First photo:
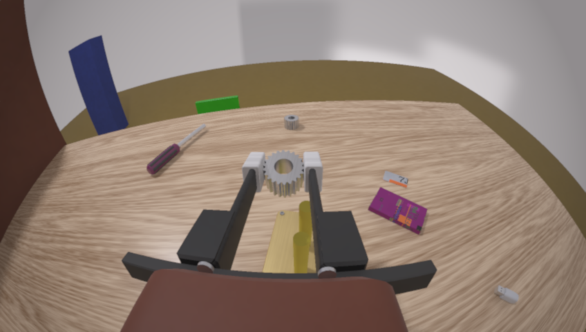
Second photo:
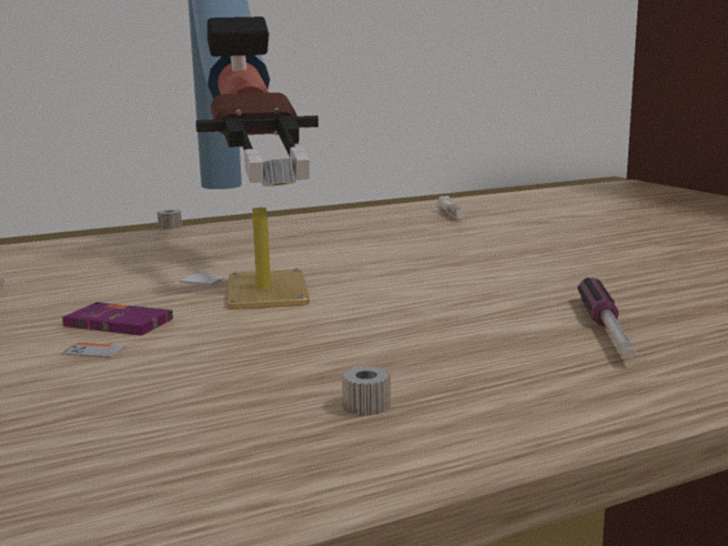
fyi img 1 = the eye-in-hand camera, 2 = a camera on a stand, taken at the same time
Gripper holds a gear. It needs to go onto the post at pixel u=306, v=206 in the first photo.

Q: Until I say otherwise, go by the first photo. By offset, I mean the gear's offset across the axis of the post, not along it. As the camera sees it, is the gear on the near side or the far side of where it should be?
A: the far side
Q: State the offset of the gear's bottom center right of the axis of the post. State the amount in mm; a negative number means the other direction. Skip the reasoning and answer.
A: -17
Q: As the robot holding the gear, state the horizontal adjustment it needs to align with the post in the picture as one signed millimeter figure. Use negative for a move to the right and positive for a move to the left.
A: -17 mm
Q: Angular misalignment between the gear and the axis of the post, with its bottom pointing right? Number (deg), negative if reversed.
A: -2
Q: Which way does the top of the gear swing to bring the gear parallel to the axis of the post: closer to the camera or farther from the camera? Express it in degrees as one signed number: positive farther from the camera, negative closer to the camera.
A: 15
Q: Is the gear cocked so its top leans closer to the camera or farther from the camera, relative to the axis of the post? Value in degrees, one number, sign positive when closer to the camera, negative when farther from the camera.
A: 15
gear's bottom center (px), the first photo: (284, 180)
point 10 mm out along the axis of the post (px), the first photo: (307, 198)
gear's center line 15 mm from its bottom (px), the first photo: (283, 169)
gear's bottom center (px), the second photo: (279, 184)
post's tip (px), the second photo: (259, 215)
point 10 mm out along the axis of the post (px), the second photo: (259, 202)
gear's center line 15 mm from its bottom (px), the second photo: (277, 165)
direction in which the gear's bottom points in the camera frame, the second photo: [0.12, 0.99, 0.01]
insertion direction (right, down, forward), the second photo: [0.02, 0.97, 0.26]
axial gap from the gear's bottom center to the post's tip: 25 mm
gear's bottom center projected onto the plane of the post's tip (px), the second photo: (280, 214)
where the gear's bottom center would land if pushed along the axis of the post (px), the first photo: (285, 202)
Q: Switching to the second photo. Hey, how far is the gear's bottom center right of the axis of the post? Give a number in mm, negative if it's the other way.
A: 17
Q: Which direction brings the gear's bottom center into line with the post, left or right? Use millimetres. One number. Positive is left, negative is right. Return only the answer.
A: 17
